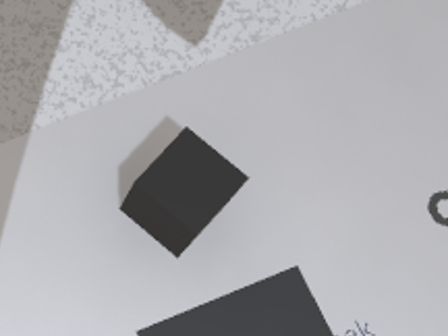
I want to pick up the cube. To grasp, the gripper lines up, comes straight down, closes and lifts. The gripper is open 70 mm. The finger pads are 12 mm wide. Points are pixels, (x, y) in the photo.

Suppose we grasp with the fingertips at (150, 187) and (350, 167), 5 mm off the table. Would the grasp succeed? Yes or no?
No
